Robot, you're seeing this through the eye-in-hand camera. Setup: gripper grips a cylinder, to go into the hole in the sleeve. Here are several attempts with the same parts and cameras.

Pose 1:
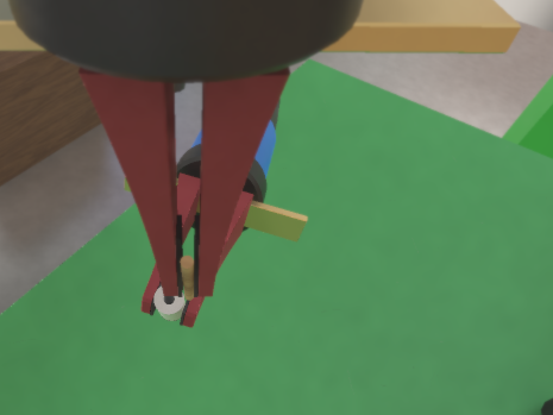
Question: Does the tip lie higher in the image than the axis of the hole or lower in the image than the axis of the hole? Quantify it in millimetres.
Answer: 0 mm
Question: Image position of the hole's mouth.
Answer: [169, 298]
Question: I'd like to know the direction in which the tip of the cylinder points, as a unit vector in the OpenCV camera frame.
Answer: [0.01, 0.28, 0.96]

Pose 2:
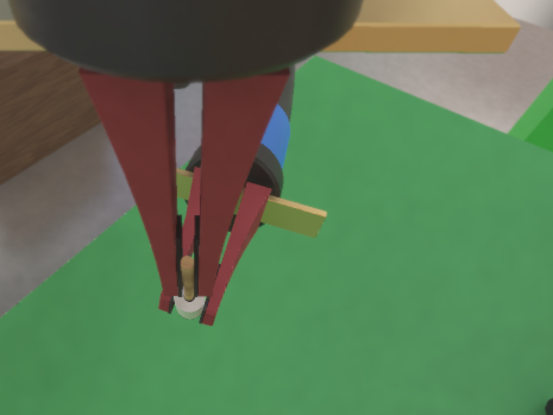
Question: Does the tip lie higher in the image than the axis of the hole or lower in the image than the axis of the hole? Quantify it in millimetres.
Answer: 0 mm
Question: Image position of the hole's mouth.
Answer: [189, 296]
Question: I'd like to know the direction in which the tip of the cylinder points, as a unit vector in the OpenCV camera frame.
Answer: [0.01, 0.28, 0.96]

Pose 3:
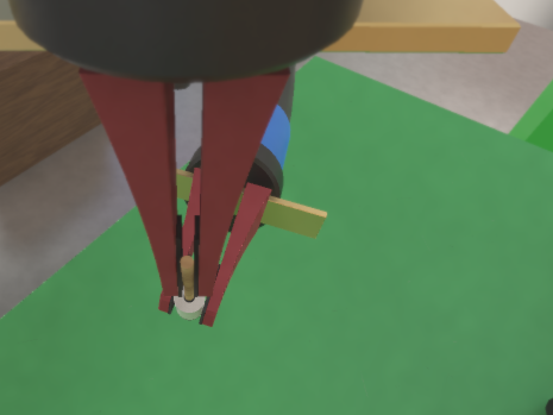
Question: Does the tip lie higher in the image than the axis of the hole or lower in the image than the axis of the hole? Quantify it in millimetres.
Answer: 0 mm
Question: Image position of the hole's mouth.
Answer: [189, 296]
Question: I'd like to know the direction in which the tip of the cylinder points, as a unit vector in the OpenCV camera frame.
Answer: [0.01, 0.28, 0.96]

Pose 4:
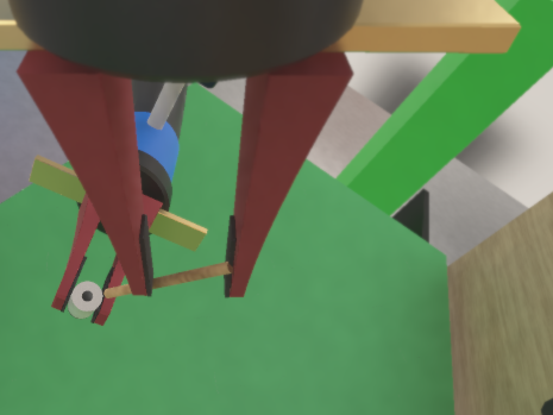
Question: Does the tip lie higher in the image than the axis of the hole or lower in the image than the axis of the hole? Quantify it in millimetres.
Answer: Lower, 3 mm
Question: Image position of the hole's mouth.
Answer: [87, 296]
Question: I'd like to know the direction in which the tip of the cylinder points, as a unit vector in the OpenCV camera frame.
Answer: [-0.76, 0.21, 0.61]

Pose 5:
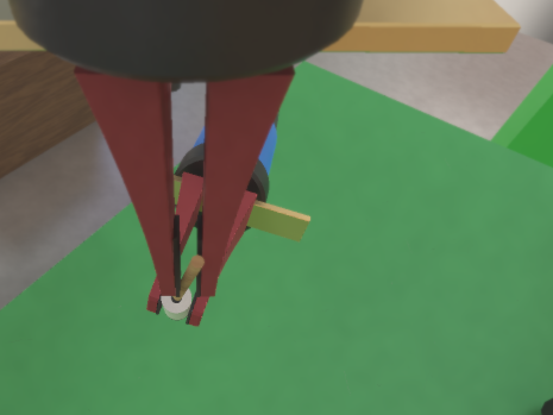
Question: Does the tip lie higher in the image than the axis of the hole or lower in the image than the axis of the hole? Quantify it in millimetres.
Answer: Lower, 1 mm
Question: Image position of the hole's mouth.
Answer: [176, 297]
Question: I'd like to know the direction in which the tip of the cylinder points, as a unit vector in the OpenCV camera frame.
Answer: [-0.12, 0.28, 0.95]

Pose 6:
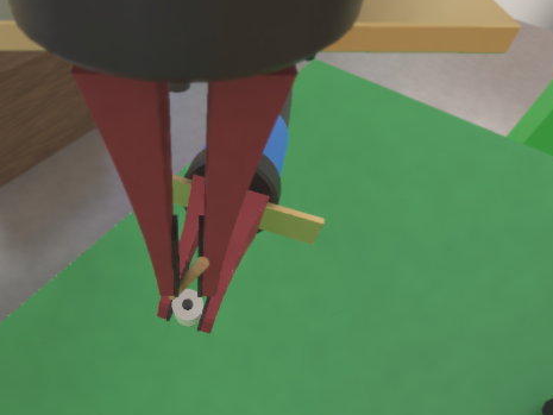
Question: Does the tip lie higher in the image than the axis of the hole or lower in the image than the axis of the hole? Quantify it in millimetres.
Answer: Higher, 3 mm
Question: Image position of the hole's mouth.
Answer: [187, 304]
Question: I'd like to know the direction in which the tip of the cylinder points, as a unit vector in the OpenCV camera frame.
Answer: [-0.18, 0.27, 0.95]

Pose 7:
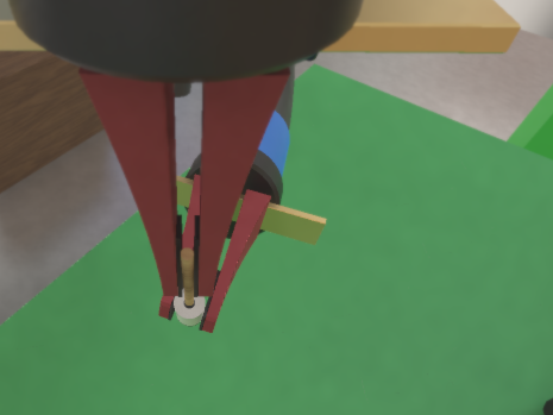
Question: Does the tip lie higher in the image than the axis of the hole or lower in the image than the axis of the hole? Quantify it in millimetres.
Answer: 0 mm
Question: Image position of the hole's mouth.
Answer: [189, 302]
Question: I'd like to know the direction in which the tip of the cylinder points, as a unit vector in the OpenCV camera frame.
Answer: [0.01, 0.36, 0.93]
